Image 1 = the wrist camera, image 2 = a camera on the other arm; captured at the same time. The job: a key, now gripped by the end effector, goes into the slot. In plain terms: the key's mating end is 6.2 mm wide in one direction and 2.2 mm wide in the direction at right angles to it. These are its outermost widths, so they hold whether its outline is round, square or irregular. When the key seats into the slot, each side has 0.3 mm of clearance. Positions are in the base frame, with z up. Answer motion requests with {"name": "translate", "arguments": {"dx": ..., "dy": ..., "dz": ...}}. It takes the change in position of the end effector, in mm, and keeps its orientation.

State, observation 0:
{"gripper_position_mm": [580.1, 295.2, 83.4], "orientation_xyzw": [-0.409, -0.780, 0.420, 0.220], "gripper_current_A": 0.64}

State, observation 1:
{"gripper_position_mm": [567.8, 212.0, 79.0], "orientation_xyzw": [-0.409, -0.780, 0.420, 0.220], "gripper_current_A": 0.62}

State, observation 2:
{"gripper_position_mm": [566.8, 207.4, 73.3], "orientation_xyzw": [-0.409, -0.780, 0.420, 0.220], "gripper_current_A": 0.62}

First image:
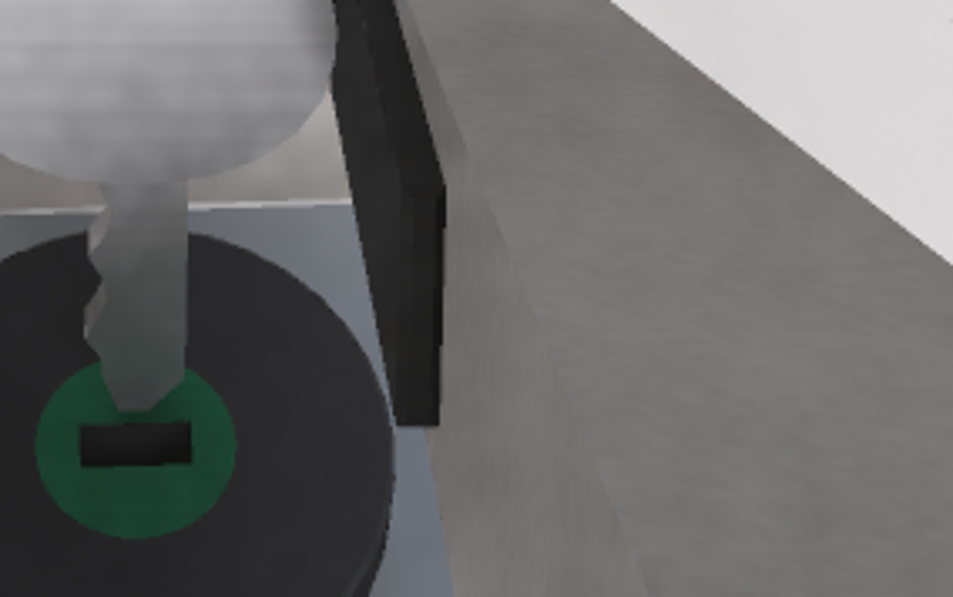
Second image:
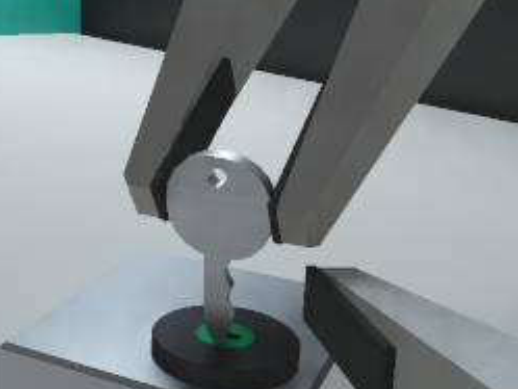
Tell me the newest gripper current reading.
0.62 A
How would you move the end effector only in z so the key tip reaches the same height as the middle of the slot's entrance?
{"name": "translate", "arguments": {"dx": 0.0, "dy": 0.0, "dz": -0.3}}
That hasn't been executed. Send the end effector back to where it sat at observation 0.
{"name": "translate", "arguments": {"dx": 13.3, "dy": 87.8, "dz": 10.1}}
